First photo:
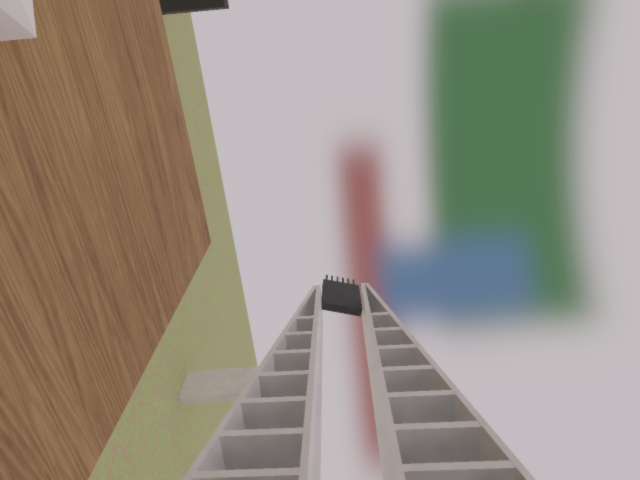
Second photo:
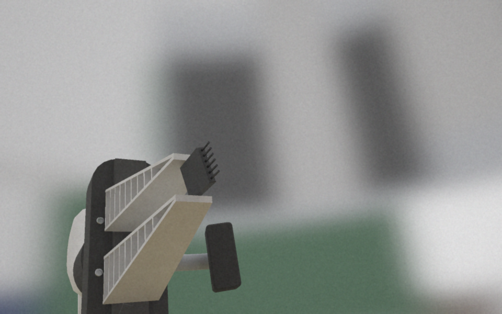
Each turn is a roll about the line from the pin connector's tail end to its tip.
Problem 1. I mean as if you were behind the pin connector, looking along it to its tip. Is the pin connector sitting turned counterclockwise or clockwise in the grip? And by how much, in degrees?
Clockwise, 14.6 degrees
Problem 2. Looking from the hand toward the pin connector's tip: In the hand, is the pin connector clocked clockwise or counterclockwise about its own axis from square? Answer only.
Clockwise
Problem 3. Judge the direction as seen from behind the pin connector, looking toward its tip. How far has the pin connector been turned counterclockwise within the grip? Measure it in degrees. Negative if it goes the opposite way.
-14.6
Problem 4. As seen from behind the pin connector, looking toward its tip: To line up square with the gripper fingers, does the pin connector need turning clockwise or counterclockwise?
Counterclockwise
